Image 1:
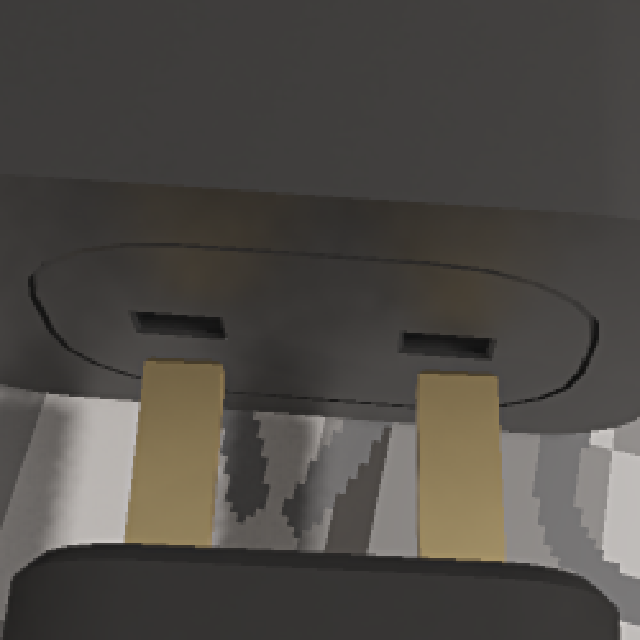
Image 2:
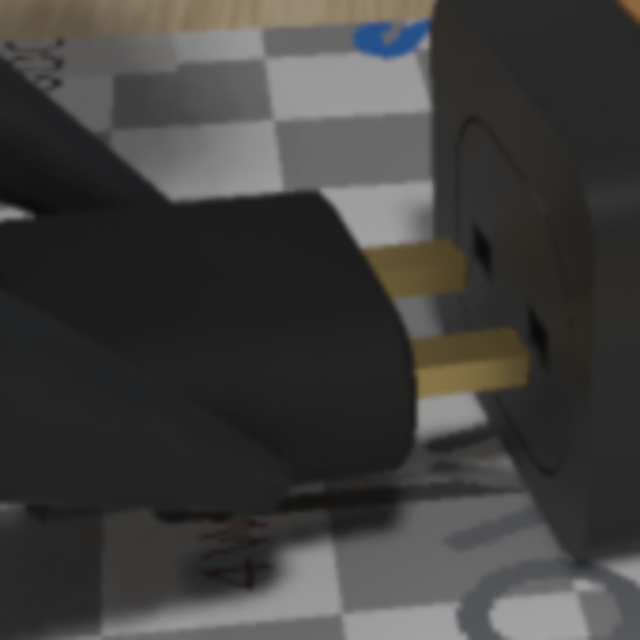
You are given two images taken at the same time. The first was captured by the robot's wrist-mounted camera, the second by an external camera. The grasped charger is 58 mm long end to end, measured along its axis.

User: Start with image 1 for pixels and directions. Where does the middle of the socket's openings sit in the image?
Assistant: x=311, y=335

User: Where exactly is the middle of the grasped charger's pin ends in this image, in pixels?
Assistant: x=320, y=372

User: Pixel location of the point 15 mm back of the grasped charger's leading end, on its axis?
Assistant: x=313, y=571

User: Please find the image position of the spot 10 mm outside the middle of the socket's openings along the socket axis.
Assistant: x=301, y=463

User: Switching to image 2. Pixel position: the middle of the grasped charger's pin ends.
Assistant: x=490, y=307

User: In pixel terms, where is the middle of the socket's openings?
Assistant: x=508, y=293

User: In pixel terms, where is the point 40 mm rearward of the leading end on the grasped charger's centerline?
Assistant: x=158, y=348

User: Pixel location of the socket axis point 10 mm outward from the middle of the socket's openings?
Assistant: x=428, y=305

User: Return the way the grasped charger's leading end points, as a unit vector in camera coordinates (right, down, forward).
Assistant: [0.93, -0.12, 0.34]

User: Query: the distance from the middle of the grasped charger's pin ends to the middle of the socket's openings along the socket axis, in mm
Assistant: 2.5 mm

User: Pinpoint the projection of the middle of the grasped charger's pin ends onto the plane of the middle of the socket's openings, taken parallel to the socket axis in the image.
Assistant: x=510, y=304

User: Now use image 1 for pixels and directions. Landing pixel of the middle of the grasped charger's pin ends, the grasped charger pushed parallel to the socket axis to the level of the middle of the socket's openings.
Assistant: x=322, y=341

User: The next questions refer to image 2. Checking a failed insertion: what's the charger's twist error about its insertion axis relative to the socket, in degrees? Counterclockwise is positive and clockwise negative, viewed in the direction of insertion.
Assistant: -1.7°

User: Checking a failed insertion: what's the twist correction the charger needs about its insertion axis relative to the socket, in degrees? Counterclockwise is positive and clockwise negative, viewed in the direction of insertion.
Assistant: 1.7°

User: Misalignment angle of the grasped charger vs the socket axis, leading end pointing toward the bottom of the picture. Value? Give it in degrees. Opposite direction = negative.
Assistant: +1.8

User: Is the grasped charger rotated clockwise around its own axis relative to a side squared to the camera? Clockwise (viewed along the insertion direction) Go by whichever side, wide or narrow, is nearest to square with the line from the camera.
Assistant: yes

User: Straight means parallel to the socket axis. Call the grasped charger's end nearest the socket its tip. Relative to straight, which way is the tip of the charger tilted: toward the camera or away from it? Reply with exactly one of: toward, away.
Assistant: away

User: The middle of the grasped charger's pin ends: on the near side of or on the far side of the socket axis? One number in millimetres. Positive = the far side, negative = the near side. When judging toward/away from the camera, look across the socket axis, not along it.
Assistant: -0.2

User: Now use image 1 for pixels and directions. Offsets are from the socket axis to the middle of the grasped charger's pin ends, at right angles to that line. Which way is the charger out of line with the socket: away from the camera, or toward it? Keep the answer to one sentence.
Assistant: It is out of line away from the camera.

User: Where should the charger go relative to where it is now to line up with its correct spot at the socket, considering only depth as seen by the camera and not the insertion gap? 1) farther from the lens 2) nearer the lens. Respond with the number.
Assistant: 2
